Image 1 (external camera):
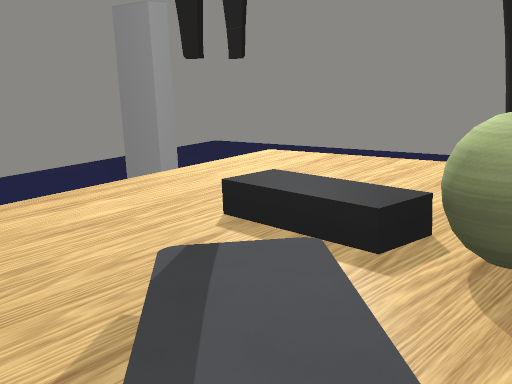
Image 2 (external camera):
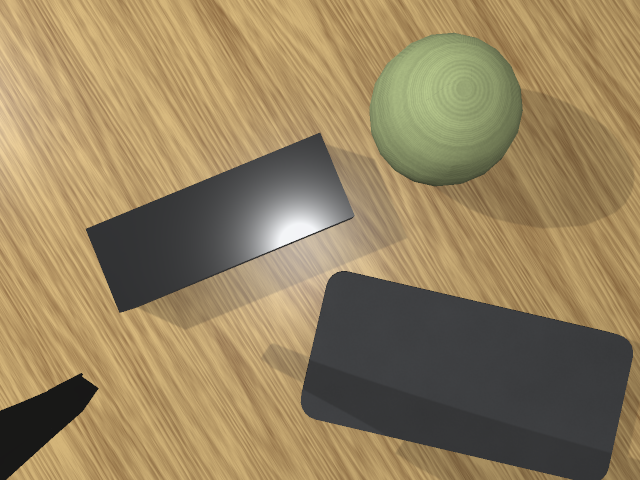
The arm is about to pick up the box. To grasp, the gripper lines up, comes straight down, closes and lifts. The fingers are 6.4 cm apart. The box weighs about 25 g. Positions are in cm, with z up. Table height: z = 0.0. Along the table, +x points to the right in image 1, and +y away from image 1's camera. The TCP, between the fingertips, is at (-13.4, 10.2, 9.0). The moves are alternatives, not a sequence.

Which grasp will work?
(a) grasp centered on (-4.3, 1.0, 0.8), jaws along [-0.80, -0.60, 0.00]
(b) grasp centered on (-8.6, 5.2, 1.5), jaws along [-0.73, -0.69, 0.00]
(b)

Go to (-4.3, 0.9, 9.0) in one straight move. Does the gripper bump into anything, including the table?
No

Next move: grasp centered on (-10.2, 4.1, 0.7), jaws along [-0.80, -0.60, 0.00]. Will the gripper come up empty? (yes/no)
yes

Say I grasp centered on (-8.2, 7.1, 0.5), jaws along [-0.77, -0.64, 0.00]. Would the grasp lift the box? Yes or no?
Yes

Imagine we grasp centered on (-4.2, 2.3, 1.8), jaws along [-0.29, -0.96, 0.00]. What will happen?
It slips out as the fingers close.

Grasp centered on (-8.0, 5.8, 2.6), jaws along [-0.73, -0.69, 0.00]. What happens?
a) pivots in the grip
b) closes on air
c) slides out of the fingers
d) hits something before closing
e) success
b
